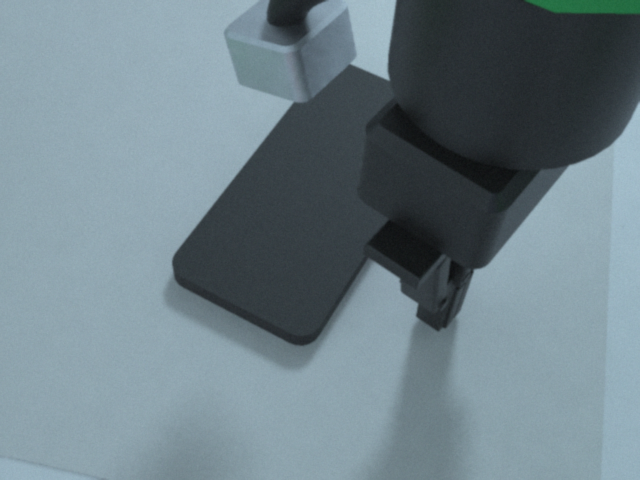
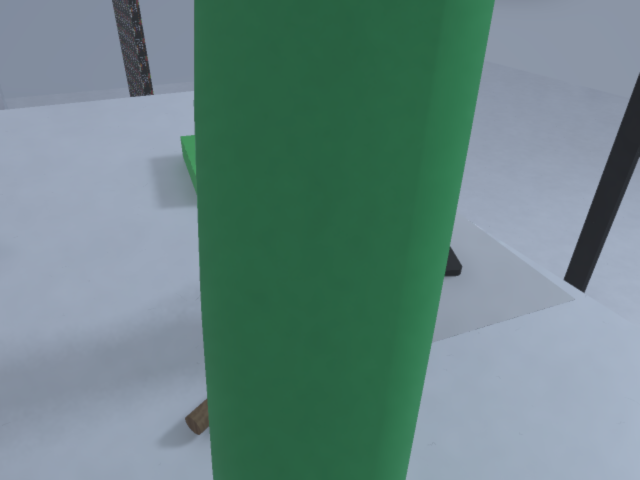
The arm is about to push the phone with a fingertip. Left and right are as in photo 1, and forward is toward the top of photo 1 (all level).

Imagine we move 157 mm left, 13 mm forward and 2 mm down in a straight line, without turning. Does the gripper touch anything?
Yes.
